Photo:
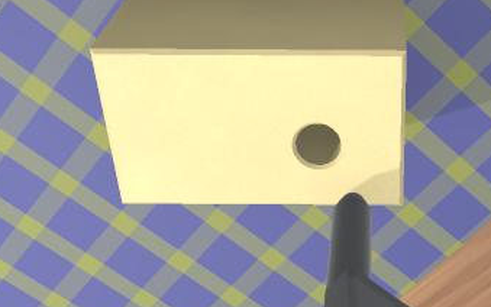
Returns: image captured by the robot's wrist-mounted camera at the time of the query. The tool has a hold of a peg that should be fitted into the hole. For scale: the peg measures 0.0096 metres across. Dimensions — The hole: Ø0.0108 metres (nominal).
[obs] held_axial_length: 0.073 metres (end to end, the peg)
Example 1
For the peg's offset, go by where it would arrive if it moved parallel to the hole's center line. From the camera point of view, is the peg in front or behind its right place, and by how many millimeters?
Behind, 14 mm
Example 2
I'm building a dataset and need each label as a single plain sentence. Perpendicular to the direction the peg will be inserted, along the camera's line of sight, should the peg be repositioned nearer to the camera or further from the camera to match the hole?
It should be repositioned nearer to the camera.
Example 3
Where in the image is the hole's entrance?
(318, 146)
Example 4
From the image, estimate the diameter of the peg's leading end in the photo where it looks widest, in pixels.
24 px
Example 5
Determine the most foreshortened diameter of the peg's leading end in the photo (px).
21 px
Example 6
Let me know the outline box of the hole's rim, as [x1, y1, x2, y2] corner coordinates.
[295, 125, 340, 166]
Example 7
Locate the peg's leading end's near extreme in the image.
(354, 192)
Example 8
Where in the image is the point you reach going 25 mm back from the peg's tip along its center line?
(349, 260)
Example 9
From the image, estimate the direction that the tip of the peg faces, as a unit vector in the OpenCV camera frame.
[0.00, -0.62, 0.79]
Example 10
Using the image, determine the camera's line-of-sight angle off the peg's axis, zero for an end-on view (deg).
31°
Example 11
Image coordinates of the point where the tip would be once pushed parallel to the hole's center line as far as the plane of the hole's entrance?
(353, 199)
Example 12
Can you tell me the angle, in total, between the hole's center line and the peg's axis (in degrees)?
0°
